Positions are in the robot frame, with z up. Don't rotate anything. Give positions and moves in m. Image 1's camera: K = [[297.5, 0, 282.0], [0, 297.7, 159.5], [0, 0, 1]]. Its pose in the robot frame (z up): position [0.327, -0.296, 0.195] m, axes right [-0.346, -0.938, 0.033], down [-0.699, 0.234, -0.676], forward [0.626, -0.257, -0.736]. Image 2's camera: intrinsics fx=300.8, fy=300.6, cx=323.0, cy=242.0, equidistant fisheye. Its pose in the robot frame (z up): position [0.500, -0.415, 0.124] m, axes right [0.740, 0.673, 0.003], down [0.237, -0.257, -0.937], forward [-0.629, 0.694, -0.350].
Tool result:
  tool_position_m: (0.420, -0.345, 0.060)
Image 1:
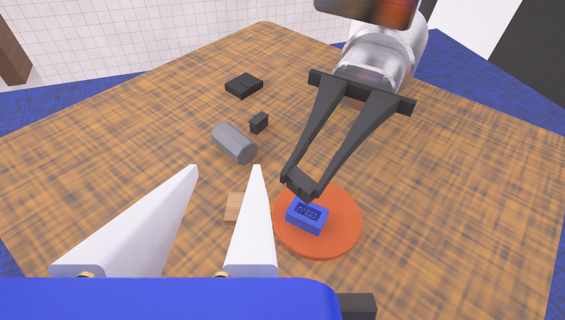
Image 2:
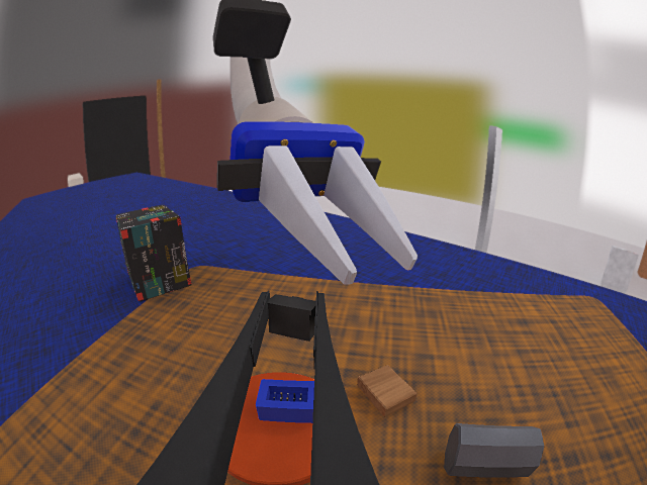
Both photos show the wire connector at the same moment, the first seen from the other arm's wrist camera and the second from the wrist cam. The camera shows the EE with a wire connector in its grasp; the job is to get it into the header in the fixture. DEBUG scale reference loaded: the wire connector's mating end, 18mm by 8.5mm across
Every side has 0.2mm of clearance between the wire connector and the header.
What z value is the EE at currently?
0.060
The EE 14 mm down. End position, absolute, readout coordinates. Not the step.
(0.420, -0.345, 0.046)
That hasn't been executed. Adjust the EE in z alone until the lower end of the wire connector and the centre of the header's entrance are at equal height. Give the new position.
(0.420, -0.345, 0.030)
